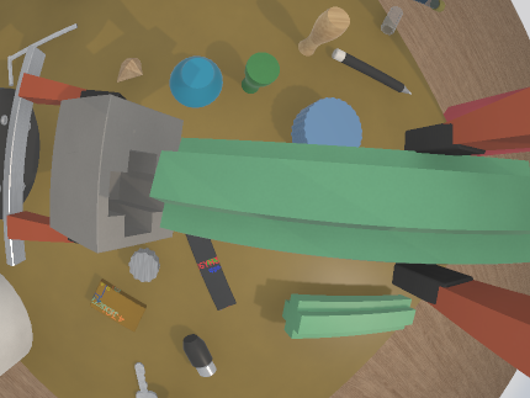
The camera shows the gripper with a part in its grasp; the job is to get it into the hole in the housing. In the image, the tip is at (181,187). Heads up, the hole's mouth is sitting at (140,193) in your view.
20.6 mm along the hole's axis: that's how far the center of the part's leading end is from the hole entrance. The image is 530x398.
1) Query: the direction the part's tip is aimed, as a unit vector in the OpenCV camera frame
[-0.99, -0.07, 0.14]
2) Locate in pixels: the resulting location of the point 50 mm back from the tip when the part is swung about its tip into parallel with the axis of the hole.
(308,205)
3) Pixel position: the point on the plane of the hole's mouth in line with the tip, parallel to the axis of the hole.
(145,180)
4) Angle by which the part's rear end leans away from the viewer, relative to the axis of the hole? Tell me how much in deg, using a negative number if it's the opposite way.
1
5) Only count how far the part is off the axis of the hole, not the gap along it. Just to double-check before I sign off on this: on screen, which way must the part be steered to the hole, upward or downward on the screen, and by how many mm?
Downward, 6 mm
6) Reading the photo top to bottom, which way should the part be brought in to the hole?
Toward the bottom
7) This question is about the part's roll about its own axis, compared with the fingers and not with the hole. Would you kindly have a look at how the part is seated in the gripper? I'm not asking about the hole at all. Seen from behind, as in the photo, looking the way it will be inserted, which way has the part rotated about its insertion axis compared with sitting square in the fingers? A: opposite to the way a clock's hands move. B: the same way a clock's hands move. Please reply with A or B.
B
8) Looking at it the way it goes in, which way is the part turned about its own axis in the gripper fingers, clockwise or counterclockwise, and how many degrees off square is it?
16° clockwise
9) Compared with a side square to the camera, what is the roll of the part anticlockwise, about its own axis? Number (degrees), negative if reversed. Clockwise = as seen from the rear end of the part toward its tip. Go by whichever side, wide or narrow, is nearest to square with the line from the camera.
-11
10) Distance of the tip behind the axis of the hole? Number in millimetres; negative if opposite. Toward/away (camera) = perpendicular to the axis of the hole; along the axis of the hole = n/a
2
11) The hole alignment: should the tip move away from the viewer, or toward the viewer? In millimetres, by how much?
toward, 2 mm
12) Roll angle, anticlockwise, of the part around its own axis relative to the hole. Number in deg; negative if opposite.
-16
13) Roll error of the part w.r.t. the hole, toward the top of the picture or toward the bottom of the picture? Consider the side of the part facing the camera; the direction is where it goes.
up
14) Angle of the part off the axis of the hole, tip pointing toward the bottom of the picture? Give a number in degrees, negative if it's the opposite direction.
1
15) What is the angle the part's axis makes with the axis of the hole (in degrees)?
2°
